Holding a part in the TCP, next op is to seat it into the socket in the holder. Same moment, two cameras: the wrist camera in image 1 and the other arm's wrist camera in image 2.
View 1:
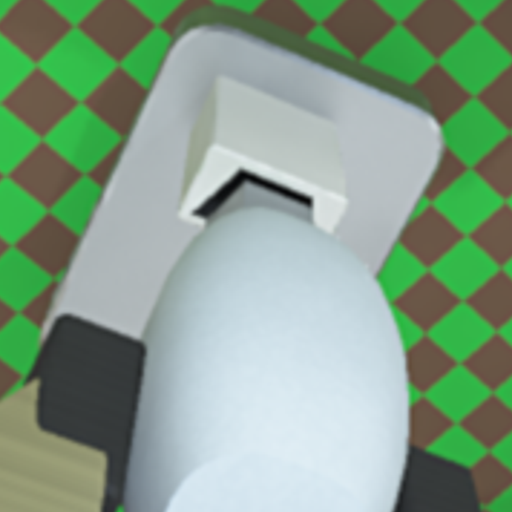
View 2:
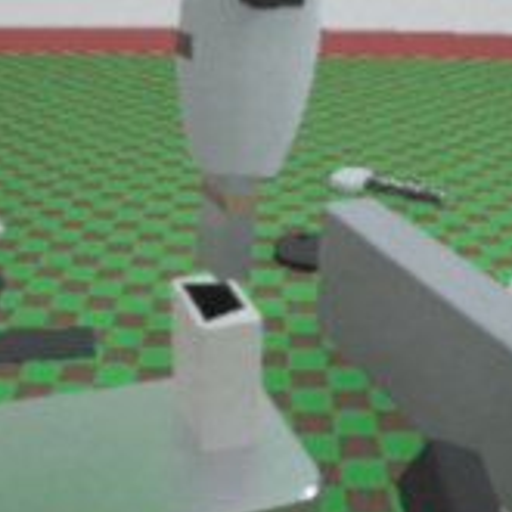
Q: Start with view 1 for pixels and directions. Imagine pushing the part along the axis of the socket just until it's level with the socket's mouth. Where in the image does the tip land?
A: x=268, y=198
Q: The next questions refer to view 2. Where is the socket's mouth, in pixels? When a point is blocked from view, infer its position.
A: x=214, y=298
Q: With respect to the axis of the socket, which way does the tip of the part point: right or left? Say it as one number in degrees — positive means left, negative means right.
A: +5
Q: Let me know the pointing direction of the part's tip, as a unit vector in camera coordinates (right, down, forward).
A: [-0.11, 0.98, 0.16]
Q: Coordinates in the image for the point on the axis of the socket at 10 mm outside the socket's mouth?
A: x=214, y=253
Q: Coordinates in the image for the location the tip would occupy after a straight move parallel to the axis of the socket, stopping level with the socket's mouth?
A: x=223, y=296
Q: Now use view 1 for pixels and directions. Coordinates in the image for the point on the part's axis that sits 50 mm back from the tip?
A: x=264, y=382
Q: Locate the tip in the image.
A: x=268, y=217
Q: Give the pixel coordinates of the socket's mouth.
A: x=263, y=210
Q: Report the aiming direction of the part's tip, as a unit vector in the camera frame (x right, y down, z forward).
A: [-0.06, -0.19, 0.98]
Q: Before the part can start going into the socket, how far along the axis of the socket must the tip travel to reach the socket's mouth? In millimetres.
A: 6.2 mm
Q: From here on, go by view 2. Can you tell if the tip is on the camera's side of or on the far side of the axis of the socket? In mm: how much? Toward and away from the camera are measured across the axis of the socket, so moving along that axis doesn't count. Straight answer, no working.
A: far side, 0.8 mm
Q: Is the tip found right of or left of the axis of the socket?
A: right
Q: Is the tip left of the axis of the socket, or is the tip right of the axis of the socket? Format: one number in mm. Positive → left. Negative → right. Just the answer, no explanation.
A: -1.8
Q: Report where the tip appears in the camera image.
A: x=223, y=269
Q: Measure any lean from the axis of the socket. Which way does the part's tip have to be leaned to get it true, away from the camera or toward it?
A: Away
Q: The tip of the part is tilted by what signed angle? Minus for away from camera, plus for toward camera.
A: +6°
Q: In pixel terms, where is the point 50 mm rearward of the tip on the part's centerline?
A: x=249, y=21
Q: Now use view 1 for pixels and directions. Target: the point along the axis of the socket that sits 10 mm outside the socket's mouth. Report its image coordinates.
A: x=263, y=242
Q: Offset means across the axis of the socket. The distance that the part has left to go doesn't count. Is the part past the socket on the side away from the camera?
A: No
